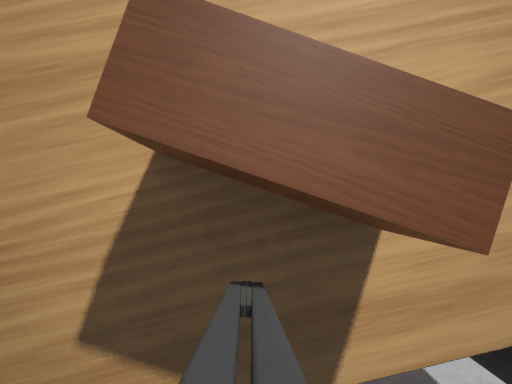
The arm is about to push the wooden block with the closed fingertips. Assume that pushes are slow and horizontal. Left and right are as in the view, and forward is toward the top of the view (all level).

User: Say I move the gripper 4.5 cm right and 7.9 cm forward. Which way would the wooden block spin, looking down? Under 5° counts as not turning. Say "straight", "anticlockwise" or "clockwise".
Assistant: anticlockwise
